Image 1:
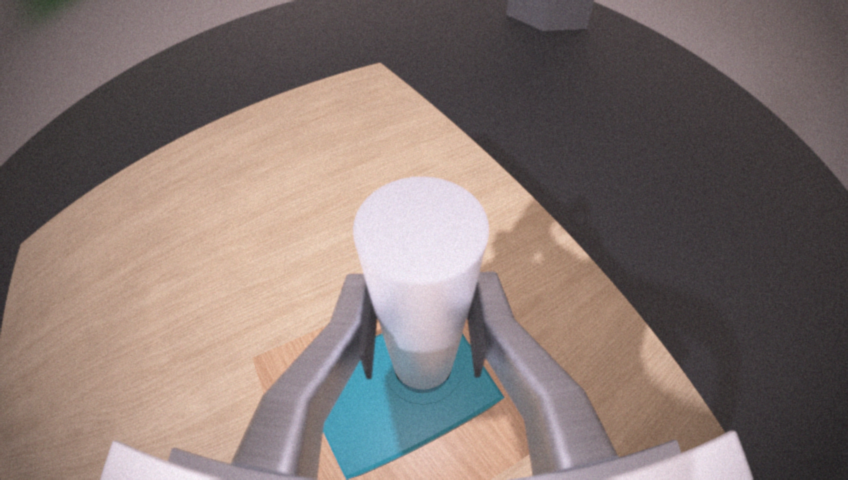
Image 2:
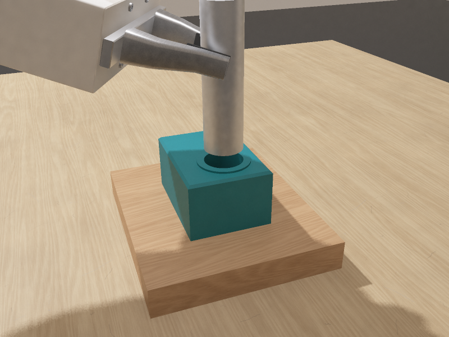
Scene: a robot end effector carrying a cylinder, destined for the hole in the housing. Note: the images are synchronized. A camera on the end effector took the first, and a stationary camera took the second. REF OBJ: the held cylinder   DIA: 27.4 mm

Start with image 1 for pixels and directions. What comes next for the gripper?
It's lined up and straight, so guide it straight in.

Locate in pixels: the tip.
[422, 360]

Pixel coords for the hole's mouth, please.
[422, 365]

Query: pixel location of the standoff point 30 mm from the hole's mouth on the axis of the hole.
[422, 346]

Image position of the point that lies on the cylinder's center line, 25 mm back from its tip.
[422, 343]

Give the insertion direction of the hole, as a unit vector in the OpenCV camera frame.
[0.00, 0.59, 0.81]

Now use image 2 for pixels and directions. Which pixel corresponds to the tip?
[223, 147]

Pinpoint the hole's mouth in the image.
[223, 159]

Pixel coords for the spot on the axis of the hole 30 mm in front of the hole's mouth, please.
[223, 119]

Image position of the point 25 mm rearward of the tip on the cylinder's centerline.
[223, 113]

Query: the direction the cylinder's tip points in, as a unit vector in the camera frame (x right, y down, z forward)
[0.01, 0.89, 0.46]

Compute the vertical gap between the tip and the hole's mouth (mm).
9.2

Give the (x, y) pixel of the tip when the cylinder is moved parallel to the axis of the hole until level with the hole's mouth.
[223, 159]

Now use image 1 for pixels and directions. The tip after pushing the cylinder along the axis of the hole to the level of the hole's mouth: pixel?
[423, 365]
